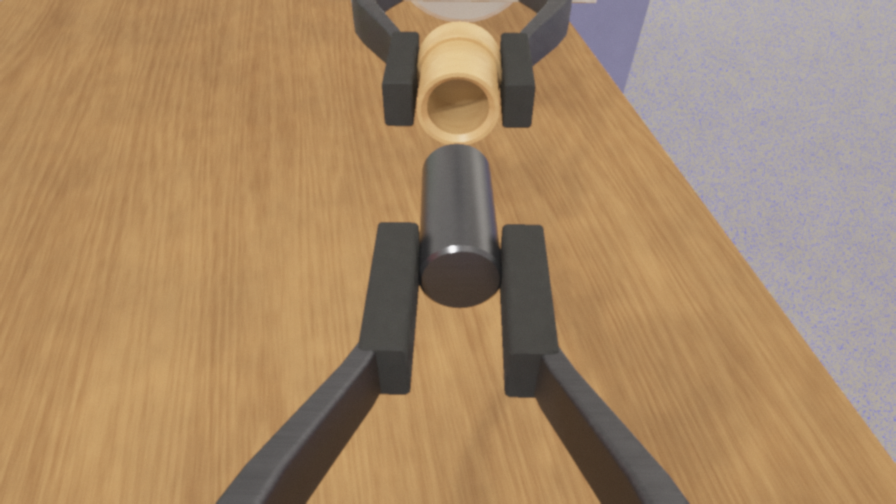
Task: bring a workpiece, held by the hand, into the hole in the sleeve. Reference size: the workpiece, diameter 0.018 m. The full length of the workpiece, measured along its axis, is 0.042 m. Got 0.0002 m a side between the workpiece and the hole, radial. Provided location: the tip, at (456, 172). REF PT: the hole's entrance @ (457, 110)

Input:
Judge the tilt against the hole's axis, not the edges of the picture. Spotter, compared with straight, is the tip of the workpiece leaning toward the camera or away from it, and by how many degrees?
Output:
Away from the camera, 4°
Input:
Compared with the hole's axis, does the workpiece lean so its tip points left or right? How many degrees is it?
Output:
left, 2°
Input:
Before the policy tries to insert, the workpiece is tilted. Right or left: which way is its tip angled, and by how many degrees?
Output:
Left, 2 degrees
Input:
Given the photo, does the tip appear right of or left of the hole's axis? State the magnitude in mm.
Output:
0.0 mm
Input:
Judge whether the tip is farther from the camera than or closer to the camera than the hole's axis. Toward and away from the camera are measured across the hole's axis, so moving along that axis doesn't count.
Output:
farther
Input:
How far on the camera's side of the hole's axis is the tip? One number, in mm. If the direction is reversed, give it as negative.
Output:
-2.3
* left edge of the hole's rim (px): (426, 110)
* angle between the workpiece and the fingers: 4°
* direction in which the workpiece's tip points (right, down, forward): [-0.01, -0.65, 0.76]
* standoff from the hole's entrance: 26.6 mm
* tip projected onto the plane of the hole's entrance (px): (457, 117)
